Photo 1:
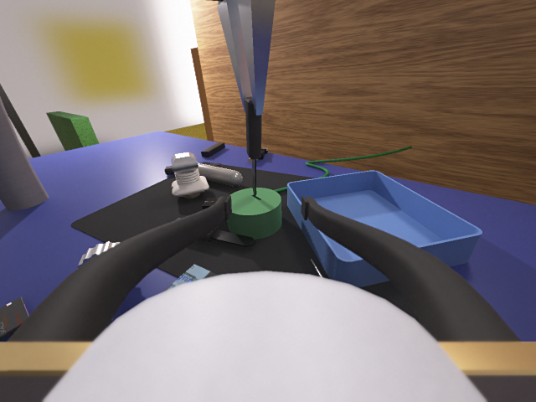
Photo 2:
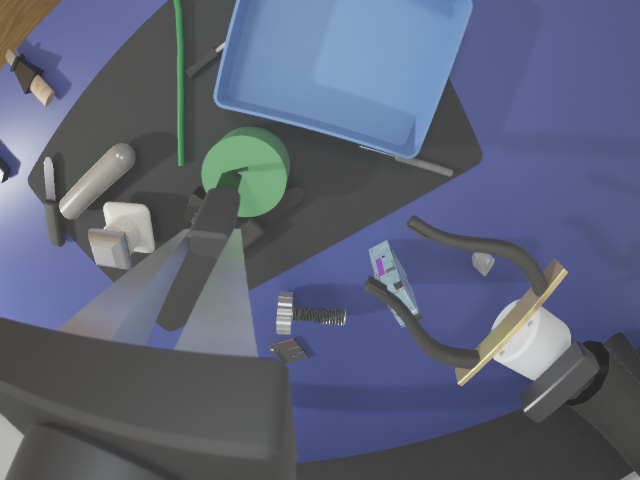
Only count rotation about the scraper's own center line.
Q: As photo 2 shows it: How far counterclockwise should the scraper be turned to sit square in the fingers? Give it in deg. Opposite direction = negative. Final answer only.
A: 11
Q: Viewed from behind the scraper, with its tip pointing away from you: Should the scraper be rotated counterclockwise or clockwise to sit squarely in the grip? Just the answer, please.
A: Counterclockwise
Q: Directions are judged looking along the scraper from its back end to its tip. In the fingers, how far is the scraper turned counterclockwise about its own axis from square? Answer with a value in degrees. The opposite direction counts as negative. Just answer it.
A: -11
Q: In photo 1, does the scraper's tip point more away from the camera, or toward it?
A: Away
